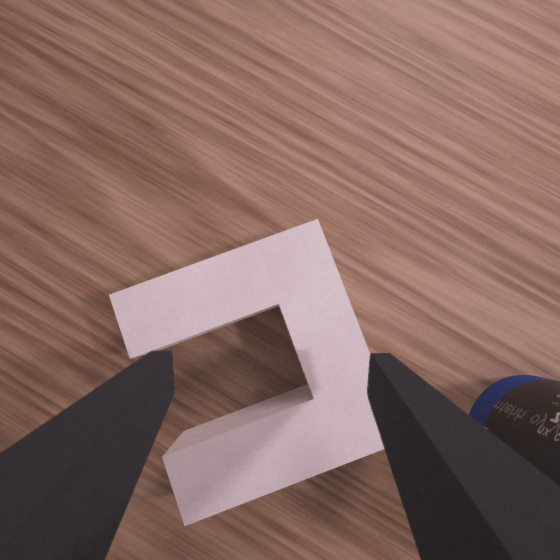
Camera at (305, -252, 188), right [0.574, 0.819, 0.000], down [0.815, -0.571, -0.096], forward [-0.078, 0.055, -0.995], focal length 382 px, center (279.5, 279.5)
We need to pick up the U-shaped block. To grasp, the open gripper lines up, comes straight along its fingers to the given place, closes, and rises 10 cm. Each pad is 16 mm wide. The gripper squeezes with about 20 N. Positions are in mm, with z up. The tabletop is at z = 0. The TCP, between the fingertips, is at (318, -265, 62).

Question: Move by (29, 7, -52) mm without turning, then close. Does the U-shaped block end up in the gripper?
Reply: No.

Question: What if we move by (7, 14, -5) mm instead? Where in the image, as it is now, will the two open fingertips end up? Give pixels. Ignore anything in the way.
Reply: (222, 361) and (408, 363)

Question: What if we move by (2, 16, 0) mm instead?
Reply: (218, 349) and (411, 351)
